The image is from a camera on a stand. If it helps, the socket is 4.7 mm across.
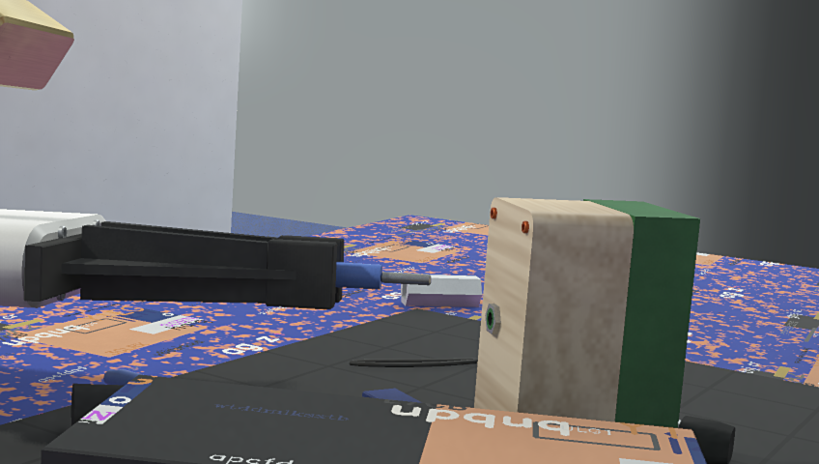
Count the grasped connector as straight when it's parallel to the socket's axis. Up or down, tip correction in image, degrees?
Up 2°
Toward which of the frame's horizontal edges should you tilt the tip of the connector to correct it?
Toward the top edge
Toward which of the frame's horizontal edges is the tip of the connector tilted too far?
Toward the bottom edge
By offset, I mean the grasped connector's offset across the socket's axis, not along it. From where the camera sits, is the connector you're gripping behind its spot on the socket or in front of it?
Behind
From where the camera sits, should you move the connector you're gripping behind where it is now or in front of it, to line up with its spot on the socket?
In front
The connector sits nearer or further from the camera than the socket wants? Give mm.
Further, 23.2 mm.
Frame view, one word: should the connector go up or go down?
down
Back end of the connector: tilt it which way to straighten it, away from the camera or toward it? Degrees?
Toward the camera, 20°
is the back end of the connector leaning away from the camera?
yes
